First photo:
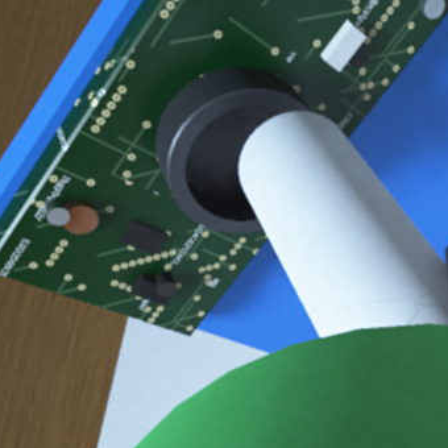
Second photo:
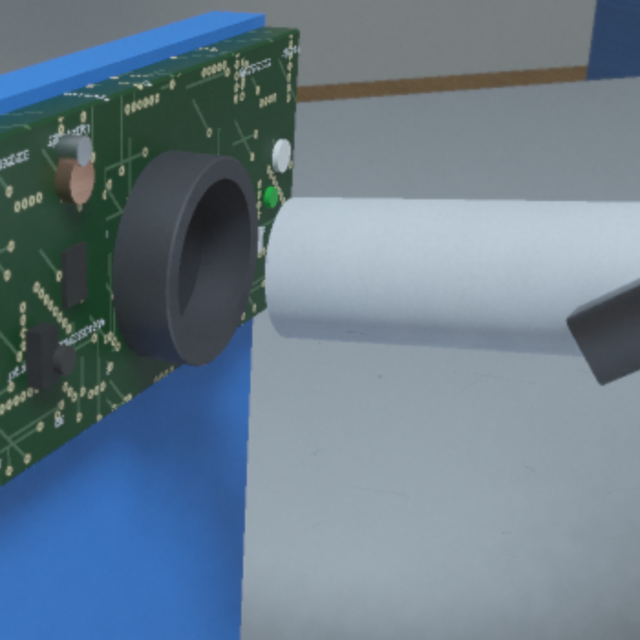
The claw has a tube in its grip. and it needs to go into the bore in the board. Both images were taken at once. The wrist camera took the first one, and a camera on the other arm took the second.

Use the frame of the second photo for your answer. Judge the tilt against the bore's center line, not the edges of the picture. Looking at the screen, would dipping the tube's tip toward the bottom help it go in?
No
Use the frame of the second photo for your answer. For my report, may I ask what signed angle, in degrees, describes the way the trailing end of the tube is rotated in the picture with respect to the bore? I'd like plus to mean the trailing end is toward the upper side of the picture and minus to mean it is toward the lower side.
+5°
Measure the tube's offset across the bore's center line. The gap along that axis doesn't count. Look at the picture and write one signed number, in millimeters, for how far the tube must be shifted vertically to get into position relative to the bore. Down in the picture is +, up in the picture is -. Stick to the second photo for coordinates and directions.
+1 mm
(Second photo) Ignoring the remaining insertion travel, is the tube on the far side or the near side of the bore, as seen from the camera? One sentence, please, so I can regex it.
It is on the far side.
